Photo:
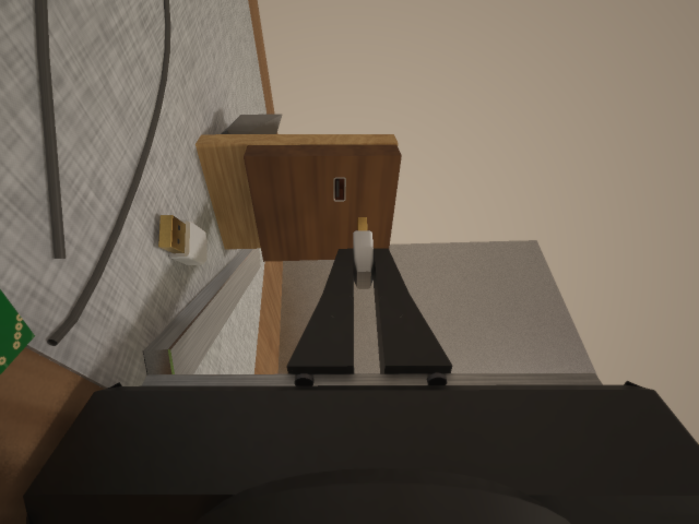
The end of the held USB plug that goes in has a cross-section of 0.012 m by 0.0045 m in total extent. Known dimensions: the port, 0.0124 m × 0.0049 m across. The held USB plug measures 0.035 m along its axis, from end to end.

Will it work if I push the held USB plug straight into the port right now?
No. Swing the held USB plug's back end 5.0° to the right and 2.2° toward the viewer, pivoting on its tip. Roll it 2.6° clockwise, as seen from its back end. Shift the held USB plug 8.2 mm to the left and 9.7 mm toward the viewer. Then push it straight in.
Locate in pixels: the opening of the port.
(339, 189)
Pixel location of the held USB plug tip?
(362, 226)
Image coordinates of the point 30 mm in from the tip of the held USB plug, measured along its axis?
(363, 271)
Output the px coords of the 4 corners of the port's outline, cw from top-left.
(334, 178), (344, 178), (344, 200), (335, 200)
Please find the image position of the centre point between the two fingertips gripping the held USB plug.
(363, 260)
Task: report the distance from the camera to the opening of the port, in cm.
17.7 cm
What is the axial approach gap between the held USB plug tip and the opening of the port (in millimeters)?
21.2 mm
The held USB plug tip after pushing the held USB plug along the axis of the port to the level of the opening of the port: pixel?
(357, 203)
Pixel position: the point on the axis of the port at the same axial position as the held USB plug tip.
(342, 212)
